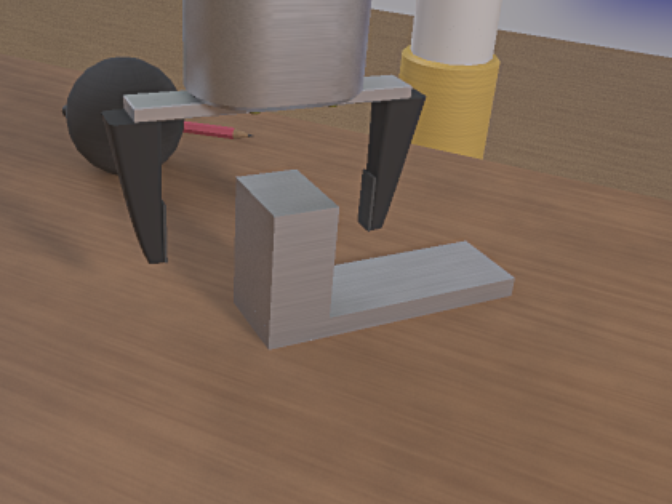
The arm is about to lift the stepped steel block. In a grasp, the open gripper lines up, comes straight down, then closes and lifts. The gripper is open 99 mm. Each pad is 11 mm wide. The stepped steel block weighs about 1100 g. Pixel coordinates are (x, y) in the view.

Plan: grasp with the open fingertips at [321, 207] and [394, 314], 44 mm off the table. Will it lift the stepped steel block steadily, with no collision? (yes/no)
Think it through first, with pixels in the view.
Way in: clear.
Between the pads: nothing. They close 3 mm to the side of it.
Answer: no
